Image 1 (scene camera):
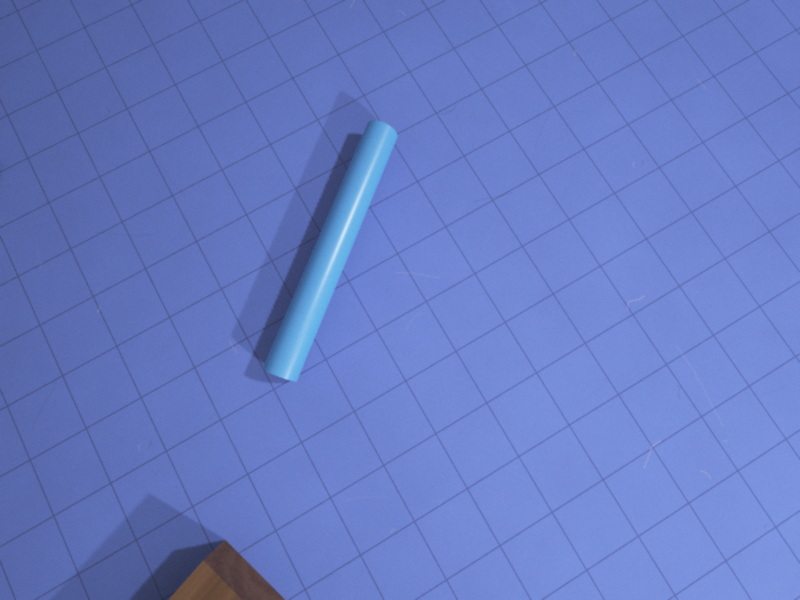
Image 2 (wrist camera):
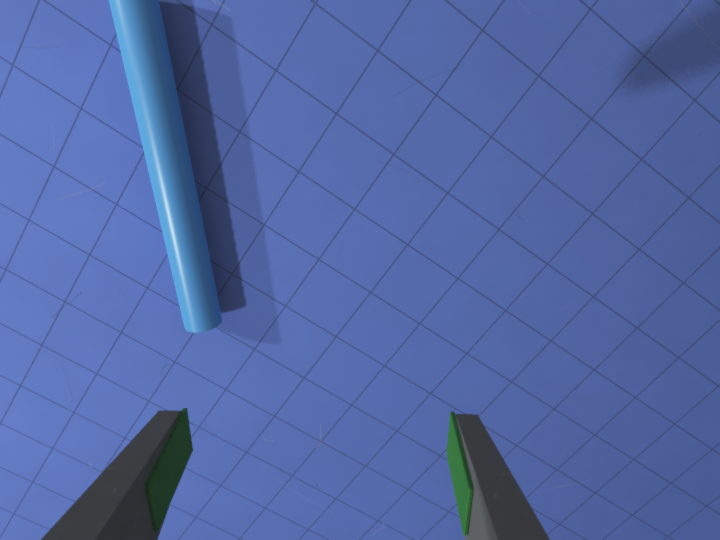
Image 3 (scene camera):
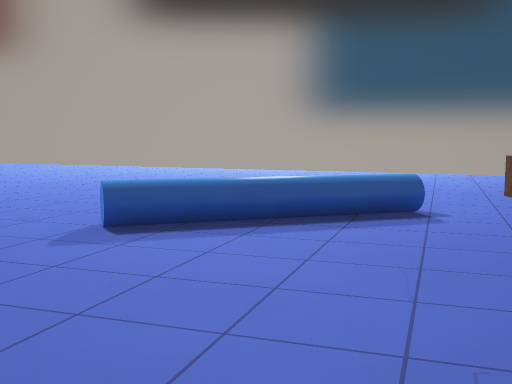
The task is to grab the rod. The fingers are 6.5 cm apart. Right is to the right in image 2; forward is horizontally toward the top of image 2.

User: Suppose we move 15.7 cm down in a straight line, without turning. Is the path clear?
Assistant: Yes
